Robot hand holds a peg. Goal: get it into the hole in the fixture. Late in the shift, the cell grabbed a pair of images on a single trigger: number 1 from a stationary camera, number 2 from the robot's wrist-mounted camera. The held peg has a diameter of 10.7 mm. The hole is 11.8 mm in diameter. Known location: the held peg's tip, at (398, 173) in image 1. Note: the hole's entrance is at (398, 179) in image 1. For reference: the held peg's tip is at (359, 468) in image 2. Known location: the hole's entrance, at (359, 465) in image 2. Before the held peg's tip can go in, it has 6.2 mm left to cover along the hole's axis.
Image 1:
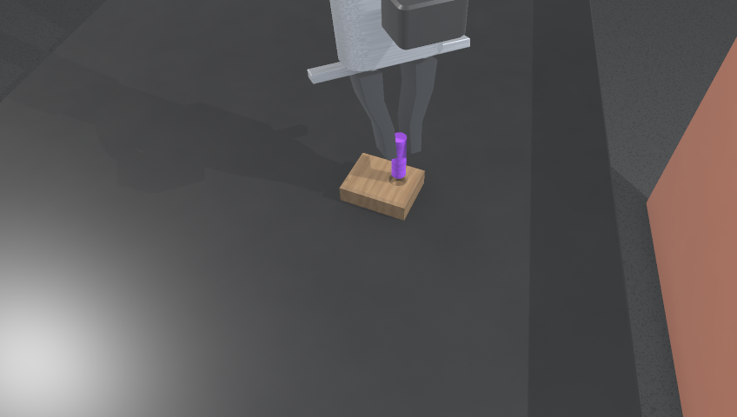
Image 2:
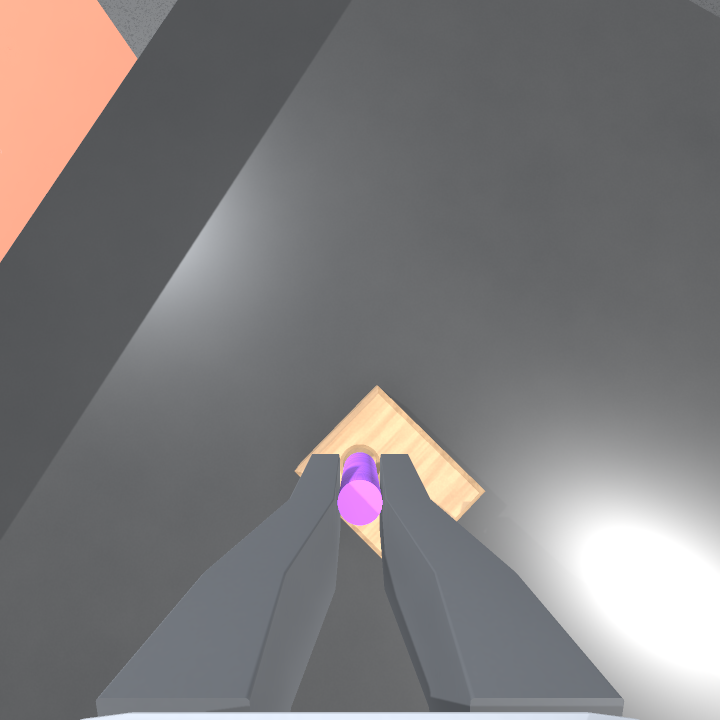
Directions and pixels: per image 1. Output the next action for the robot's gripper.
It's lined up and straight, so push it straight in.

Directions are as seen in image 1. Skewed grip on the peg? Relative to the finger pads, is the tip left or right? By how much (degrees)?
0.0°
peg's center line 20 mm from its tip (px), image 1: (398, 153)
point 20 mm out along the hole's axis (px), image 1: (398, 159)
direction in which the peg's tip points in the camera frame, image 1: [0.03, 0.66, 0.75]
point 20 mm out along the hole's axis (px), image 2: (359, 479)
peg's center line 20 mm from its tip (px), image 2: (359, 485)
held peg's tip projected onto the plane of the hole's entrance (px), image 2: (359, 464)
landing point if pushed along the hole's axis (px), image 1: (398, 179)
